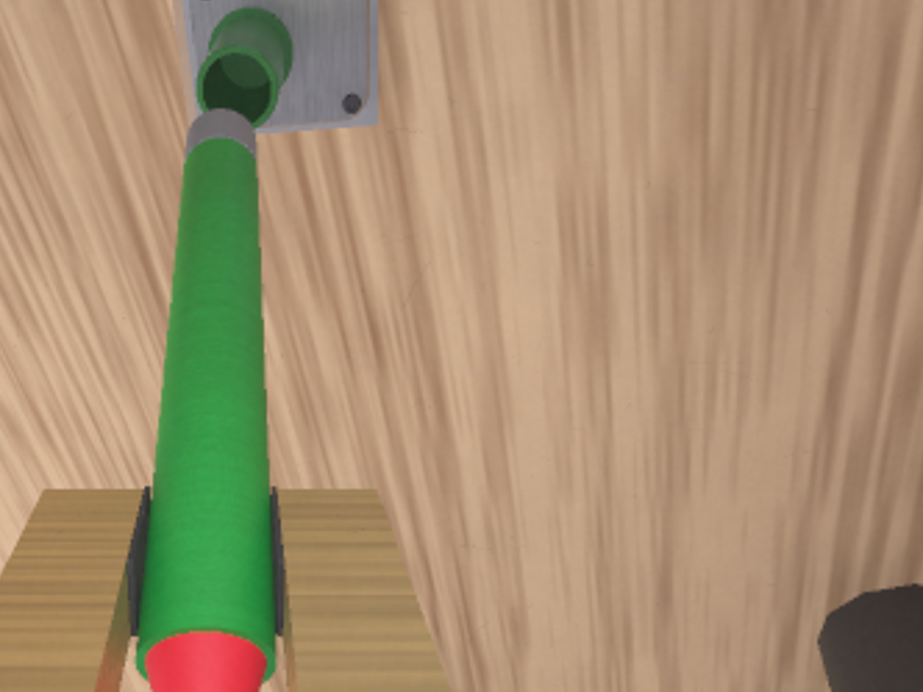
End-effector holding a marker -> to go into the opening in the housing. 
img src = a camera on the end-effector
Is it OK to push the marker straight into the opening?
Not yet. Tilt the marker's rear end 5.6° left and 8.3° up in the image, pivoting on its leading end. Move the marker 1.6 mm up in the image. Then guide it straight in.
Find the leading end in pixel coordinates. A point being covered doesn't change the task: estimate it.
(221, 141)
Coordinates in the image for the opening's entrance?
(236, 90)
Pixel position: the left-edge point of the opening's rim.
(202, 89)
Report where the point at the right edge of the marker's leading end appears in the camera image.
(251, 140)
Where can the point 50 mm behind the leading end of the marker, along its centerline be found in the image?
(217, 270)
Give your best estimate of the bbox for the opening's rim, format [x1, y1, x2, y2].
[202, 53, 271, 126]
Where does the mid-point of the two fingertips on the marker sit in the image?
(211, 519)
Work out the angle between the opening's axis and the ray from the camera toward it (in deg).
14.8°
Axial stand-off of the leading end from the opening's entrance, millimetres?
Hard to tell when looking along the axis: roughly 19 to 42 mm. A look from the side would help.
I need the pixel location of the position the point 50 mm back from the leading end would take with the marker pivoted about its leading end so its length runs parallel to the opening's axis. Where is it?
(187, 232)
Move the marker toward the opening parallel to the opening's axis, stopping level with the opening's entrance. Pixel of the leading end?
(237, 97)
